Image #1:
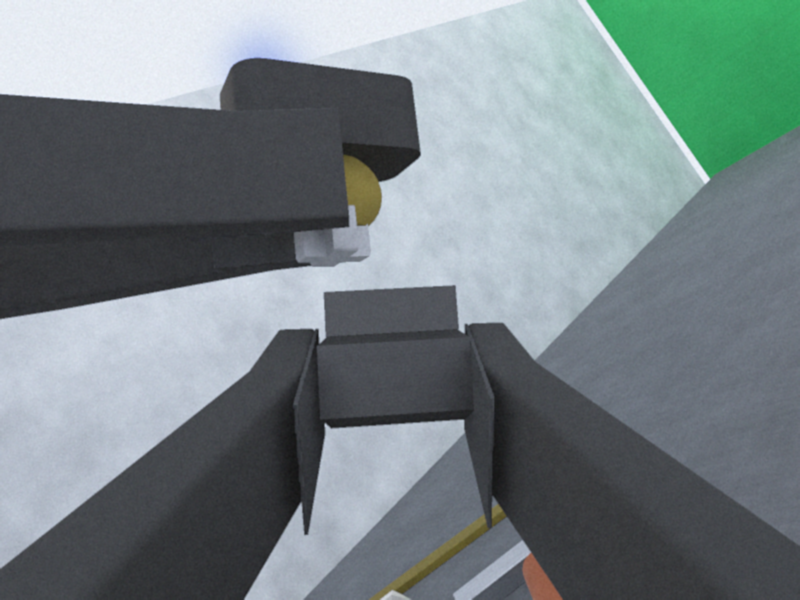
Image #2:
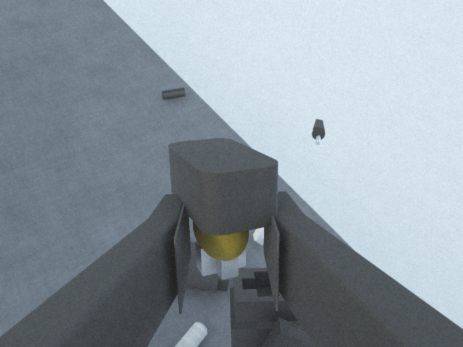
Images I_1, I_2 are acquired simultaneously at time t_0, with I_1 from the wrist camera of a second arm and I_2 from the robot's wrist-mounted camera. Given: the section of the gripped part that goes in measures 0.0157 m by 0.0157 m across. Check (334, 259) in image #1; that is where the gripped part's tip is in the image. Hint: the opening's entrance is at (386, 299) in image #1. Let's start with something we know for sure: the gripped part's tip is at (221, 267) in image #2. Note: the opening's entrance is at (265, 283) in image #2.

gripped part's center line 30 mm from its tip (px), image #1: (321, 132)
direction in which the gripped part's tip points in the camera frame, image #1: [0.11, 0.98, -0.15]
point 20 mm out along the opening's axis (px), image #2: (266, 232)
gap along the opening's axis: 12.1 mm
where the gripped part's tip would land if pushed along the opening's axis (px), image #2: (222, 299)
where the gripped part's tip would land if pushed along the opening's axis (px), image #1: (336, 313)

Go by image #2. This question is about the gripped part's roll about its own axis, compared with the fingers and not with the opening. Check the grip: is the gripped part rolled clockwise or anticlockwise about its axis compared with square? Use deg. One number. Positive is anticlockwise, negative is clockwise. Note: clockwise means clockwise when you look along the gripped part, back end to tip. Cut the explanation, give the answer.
22

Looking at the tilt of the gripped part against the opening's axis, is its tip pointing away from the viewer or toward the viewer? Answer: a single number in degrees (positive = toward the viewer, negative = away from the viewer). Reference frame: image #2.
-3

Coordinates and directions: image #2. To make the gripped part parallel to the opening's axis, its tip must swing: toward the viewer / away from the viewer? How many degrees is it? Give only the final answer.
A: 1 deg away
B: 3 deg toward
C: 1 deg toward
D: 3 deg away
B

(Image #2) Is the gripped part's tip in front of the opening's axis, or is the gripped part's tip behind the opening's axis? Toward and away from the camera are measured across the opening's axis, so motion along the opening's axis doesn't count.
in front

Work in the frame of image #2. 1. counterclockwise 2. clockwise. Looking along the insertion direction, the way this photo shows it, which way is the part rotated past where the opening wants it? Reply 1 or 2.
1

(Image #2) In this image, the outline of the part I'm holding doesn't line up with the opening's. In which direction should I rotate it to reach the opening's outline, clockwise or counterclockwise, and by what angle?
Clockwise, 22°.
